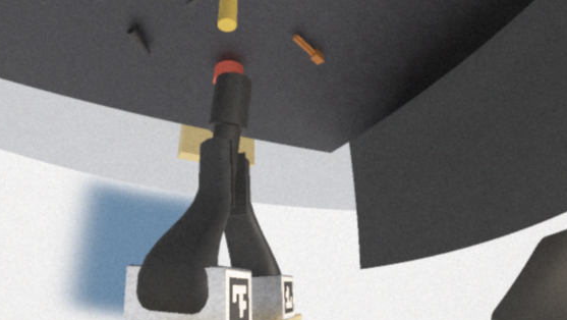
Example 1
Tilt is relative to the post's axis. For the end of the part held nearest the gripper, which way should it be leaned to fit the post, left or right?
right
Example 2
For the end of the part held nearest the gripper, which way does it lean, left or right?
left
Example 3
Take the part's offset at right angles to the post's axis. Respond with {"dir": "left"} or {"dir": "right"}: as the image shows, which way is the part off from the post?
{"dir": "right"}
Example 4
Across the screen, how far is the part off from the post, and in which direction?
4 mm to the right
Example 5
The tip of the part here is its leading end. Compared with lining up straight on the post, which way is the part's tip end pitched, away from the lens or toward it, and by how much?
Toward the lens, 4°
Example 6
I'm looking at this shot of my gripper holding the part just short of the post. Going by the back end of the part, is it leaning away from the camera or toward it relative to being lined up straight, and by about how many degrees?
Away from the camera, 4°
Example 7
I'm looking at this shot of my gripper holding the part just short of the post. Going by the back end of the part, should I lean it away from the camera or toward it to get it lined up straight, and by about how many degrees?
Toward the camera, 4°
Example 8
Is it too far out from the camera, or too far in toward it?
Too far out from the camera, 7 mm.
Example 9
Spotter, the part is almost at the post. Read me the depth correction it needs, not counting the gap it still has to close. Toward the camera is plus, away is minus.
+7 mm
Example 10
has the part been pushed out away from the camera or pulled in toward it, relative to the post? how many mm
pushed out away from the camera, 7 mm
